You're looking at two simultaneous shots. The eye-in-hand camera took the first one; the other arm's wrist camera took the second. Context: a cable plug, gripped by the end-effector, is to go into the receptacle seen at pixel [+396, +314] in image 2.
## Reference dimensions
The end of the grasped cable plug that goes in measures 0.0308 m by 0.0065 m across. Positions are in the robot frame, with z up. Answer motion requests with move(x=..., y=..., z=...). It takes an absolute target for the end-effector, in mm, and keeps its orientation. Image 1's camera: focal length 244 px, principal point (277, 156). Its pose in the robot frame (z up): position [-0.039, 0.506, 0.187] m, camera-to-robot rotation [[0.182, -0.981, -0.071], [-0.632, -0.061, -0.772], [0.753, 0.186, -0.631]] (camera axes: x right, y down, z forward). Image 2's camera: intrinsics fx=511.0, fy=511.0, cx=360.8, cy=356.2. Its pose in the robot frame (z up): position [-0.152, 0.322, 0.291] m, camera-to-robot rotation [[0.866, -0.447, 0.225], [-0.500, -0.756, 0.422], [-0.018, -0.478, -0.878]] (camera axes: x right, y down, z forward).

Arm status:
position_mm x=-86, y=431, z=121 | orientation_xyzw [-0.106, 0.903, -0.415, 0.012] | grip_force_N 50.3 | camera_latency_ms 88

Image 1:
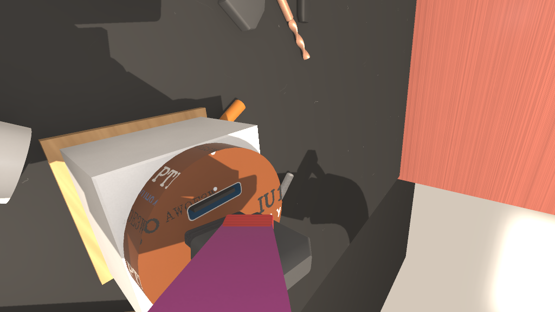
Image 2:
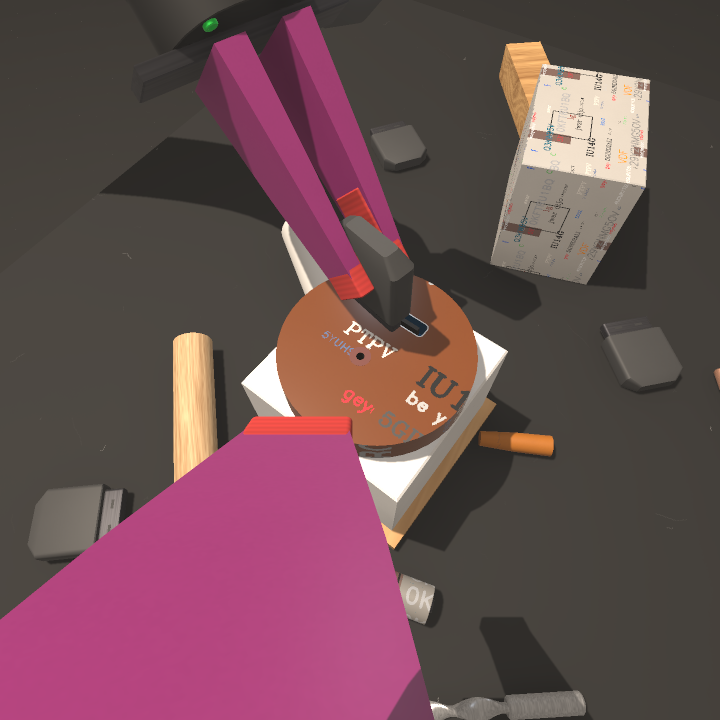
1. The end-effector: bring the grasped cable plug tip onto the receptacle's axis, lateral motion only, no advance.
move(x=-76, y=427, z=121)
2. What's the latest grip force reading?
50.3 N
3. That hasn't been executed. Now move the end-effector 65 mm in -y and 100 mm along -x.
move(x=-186, y=366, z=121)
